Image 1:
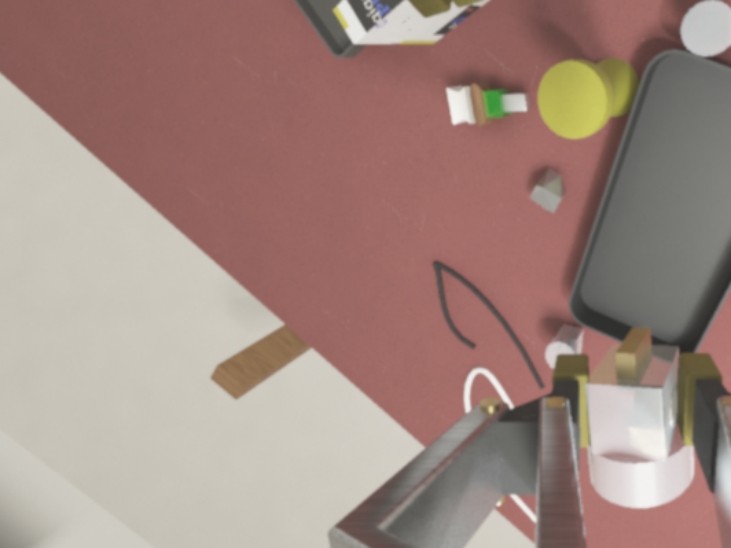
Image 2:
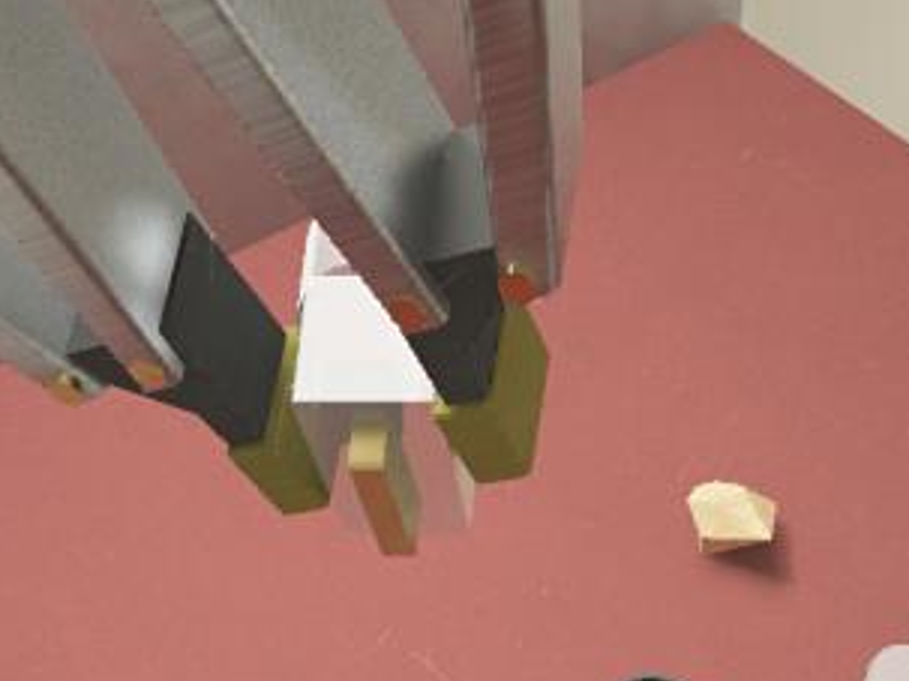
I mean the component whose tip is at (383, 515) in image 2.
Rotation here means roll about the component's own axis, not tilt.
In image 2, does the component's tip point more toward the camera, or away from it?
Toward
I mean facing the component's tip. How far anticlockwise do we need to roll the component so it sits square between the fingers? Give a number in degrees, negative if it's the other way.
18
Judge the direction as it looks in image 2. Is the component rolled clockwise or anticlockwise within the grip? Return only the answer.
Clockwise
